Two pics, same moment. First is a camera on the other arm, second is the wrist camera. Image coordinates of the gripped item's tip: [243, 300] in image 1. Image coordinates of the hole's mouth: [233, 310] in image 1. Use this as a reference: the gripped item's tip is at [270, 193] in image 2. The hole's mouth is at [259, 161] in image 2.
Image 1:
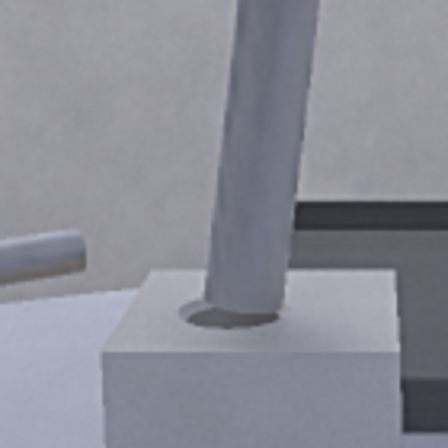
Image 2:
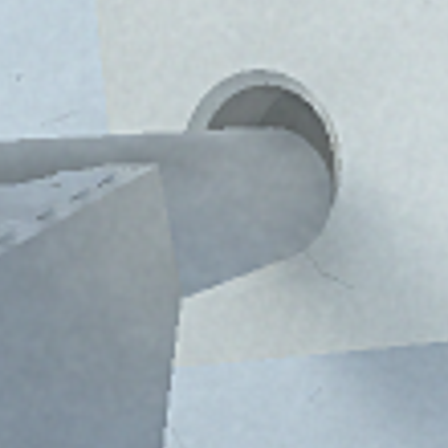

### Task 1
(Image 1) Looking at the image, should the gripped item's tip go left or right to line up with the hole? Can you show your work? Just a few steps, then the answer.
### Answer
Leading end at [243, 300], hole at [233, 310]
Gap along the axis ≈ 3.4 mm
Pushed straight in, it lands at [243, 317]
Its miss has a component of 10.6 px right
Scale that way ≈ 5.1 px/mm
Offset = 10.6 / 5.1 = 2.1 mm
Answer: left

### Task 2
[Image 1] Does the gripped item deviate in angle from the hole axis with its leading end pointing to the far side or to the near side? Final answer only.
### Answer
far side

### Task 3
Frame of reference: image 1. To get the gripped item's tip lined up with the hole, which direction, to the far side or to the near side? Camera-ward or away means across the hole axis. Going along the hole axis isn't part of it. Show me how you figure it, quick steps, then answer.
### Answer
Image 1: leading end at [243, 300], hole at [233, 310]
Image 2: leading end at [270, 193], hole at [259, 161]
Let g be the gap along the axis, d the offset away from image 1's camera, and s the offset to the right in image 1
s ≈ 2.1 mm
In image 1 it looks 2.0 mm out along the axis: 0.95 g + 0.3 d = 2.0
In image 2 it looks 3.8 mm across the axis (down is positive): -0.99 d - 0.14 s = 3.8
Solving: g = 3.4 mm, d = -4.1 mm
Answer: far side

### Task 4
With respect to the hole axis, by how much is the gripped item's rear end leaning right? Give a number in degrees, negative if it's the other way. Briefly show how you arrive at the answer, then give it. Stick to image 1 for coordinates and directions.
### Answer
Leading end at [243, 300]
50 mm back along its center line: [273, 46]
If it were straight, that would be at [234, 44]
The difference has a component of 38.4 px right
At about 5.23 px/mm, that's 38.4 / 5.23 = 7.3 mm
Its rear end leans asin(7.3 / 50) = 8° that way, so its leading end points left
Answer: 8

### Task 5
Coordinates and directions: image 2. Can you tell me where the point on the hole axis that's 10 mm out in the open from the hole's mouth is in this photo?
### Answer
[221, 166]

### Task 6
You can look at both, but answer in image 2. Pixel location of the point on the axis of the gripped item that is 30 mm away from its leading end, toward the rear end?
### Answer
[180, 212]

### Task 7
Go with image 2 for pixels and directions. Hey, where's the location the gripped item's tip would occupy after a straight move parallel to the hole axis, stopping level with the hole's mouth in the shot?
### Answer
[282, 191]

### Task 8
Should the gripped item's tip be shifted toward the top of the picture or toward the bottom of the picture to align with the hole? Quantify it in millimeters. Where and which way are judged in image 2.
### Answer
up, 3.9 mm

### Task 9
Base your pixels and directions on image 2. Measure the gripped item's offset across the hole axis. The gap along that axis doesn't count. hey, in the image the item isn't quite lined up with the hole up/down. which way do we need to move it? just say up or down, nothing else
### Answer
up

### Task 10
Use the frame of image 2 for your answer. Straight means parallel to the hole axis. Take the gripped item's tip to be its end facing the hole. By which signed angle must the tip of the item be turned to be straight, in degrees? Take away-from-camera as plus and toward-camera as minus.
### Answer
-9°
